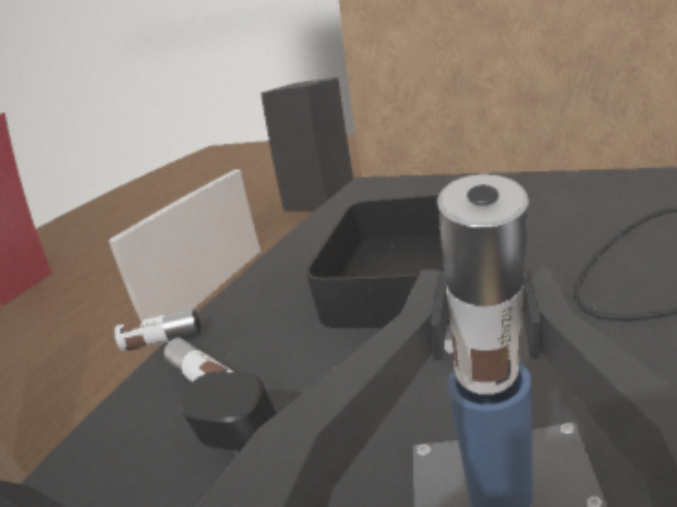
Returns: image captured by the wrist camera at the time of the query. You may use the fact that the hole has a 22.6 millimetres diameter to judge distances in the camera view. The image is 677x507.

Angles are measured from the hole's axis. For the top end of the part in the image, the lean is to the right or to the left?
right
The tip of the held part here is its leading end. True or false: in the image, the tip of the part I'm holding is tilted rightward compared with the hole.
False
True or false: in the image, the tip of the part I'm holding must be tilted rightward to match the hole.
True
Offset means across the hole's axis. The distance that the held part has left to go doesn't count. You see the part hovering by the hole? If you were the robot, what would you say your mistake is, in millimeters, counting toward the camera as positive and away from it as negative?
-1.9 mm
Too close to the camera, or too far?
Too far.
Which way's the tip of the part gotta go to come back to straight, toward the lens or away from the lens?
Toward
